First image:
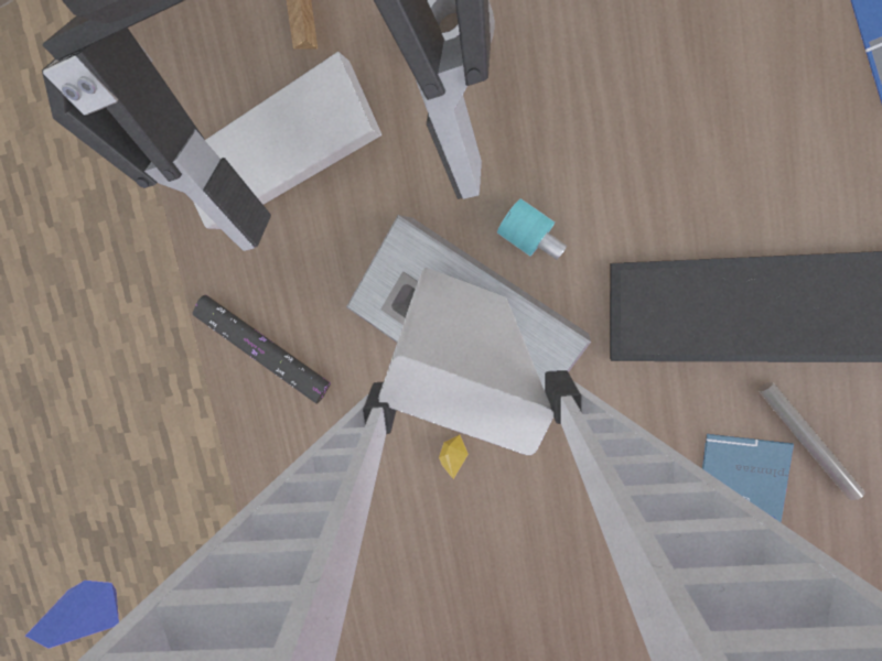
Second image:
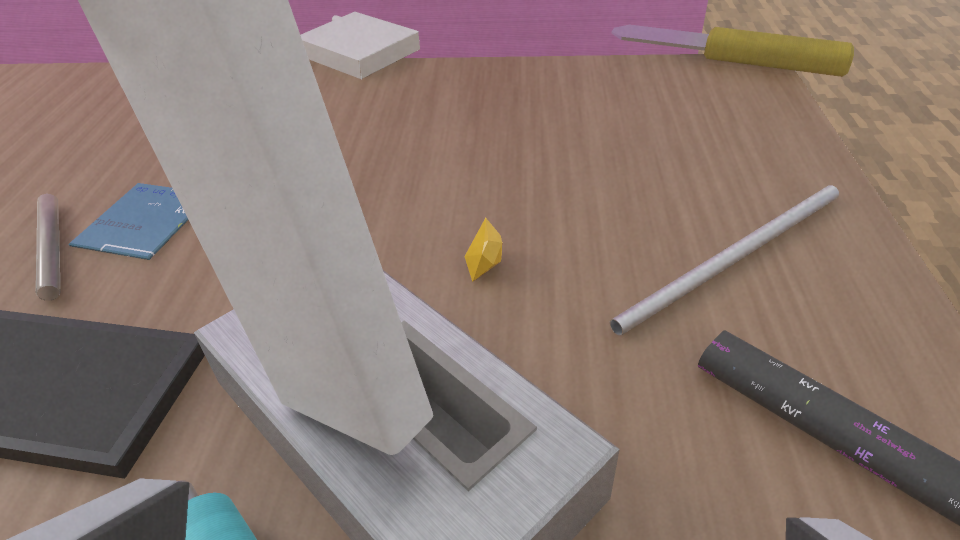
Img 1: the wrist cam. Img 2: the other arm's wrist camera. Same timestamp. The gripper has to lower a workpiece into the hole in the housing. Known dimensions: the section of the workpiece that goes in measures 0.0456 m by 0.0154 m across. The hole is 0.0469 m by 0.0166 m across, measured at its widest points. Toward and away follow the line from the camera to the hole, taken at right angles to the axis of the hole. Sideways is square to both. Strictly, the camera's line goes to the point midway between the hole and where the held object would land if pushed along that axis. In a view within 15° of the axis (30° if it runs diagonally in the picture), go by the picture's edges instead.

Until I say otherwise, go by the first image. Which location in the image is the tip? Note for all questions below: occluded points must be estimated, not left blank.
(461,296)
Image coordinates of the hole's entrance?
(432,319)
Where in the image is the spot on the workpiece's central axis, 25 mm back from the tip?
(461,309)
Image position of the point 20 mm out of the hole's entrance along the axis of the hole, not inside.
(421,324)
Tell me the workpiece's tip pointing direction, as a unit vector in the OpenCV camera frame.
[0.03, -0.31, 0.95]
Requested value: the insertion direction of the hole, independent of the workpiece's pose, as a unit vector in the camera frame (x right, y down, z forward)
[0.25, -0.16, 0.95]
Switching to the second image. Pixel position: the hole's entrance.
(432,394)
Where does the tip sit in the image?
(353,407)
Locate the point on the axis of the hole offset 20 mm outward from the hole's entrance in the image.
(425,346)
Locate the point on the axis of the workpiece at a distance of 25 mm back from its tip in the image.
(319,330)
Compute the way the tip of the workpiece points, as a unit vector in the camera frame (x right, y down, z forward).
[0.22, 0.84, 0.50]
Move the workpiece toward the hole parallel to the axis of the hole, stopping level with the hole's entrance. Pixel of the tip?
(357,423)
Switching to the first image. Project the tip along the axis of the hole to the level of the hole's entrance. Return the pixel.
(463,295)
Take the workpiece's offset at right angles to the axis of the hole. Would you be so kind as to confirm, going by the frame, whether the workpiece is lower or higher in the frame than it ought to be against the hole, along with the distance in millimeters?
Higher, 4 mm
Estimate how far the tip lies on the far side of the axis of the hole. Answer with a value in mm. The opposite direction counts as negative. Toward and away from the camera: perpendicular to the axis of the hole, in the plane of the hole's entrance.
-21
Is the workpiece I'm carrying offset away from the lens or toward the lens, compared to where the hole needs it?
It's offset toward the lens.
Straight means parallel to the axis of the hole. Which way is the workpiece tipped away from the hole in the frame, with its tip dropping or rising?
rising
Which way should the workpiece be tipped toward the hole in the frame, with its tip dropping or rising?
dropping
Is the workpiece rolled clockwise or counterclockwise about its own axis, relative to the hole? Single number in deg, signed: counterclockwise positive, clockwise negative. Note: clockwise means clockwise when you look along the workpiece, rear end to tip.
+10.5
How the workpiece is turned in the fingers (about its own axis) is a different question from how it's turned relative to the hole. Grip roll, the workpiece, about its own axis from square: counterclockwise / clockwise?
clockwise
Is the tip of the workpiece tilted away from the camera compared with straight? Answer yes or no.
yes
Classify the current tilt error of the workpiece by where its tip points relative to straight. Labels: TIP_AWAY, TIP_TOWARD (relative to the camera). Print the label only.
TIP_AWAY
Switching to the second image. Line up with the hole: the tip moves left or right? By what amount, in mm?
right, 21 mm
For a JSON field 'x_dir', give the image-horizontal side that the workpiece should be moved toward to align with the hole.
right
